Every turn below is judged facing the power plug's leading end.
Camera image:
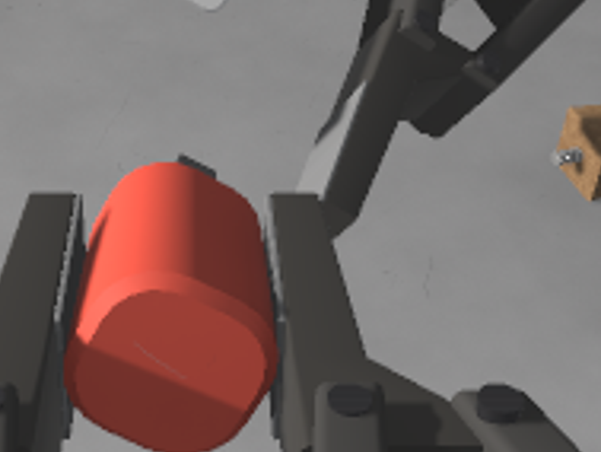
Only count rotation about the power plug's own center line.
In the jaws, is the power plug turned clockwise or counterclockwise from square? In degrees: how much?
28.6° counterclockwise
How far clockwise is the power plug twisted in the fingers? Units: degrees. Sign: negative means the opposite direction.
-28.6
